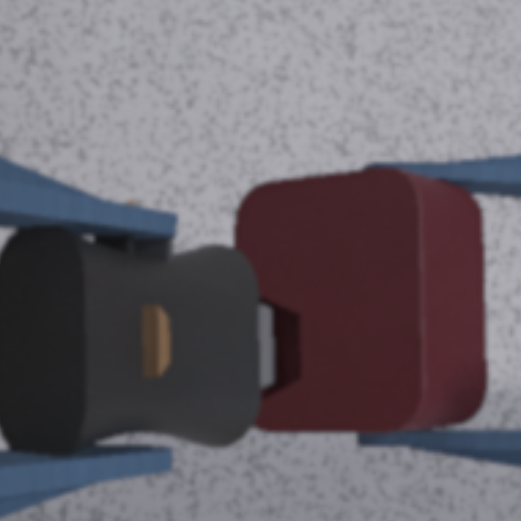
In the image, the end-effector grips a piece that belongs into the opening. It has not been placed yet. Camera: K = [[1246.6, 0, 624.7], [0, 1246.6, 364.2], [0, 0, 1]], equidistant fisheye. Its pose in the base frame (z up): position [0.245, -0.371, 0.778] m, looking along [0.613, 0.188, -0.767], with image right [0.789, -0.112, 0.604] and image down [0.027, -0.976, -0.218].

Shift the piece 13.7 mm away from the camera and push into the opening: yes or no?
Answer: Yes. It's already straight, so go ahead.
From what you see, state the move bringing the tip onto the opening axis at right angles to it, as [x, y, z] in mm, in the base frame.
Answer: [-7.5, 2.6, -11.2]
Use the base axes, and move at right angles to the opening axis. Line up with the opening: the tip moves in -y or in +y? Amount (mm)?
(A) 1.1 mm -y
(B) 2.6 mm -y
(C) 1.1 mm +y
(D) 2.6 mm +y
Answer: D
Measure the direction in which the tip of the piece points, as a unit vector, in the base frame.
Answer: [0.84, 0.14, -0.53]
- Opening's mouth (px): [278, 347]
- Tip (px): [249, 346]
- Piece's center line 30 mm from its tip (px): [68, 342]
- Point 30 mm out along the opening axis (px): [135, 344]
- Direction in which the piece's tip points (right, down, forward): [0.33, 0.00, 0.94]
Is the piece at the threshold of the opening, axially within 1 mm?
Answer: No
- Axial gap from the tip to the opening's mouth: 25.4 mm
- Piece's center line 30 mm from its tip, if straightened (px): [68, 342]
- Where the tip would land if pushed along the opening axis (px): [362, 349]
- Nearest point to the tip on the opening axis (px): [160, 344]
